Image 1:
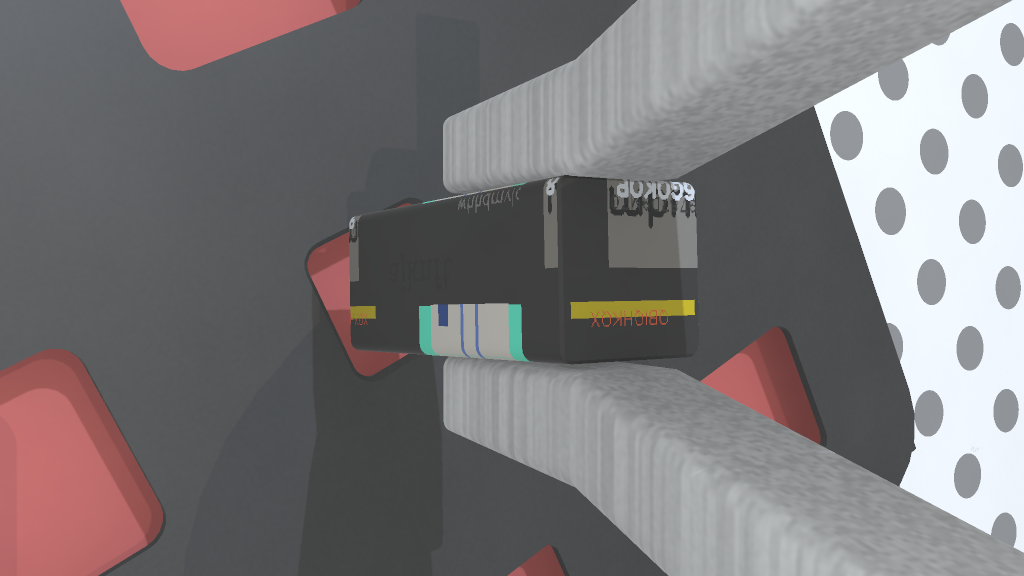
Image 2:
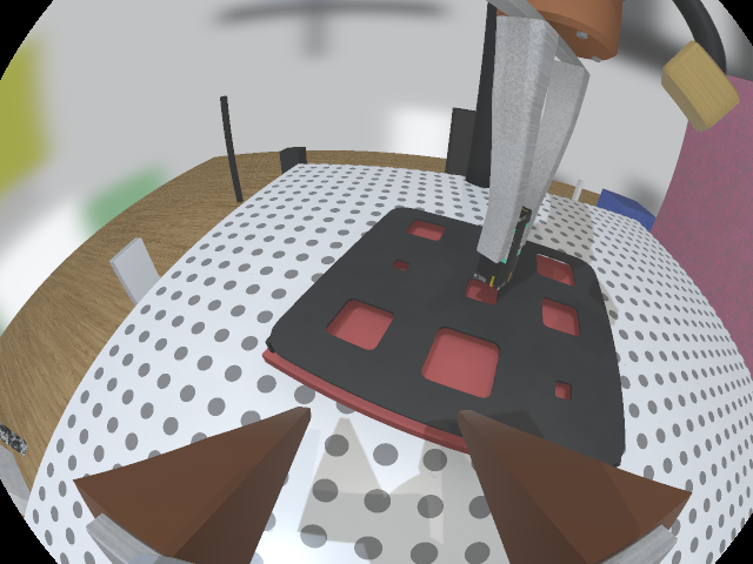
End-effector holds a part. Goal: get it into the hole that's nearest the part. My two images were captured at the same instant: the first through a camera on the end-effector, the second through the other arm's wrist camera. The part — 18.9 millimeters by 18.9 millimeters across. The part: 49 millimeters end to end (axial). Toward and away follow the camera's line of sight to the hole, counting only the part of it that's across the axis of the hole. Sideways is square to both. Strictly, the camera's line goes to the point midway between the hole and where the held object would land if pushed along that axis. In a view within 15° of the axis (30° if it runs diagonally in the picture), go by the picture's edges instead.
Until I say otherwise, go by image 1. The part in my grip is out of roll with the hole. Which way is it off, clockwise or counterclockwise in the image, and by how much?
Clockwise, by 26°.
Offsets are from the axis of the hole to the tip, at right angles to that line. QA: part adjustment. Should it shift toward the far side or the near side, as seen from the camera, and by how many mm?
Far side, 4.2 mm
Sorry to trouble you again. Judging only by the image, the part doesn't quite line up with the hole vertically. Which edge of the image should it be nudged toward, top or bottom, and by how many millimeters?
Bottom, 0.8 mm
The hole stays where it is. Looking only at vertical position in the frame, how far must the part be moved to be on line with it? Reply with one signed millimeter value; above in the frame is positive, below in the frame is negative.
-0.8 mm
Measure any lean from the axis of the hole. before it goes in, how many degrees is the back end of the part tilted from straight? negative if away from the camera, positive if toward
-2°
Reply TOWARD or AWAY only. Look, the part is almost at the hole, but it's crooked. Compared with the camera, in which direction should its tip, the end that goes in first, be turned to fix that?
AWAY
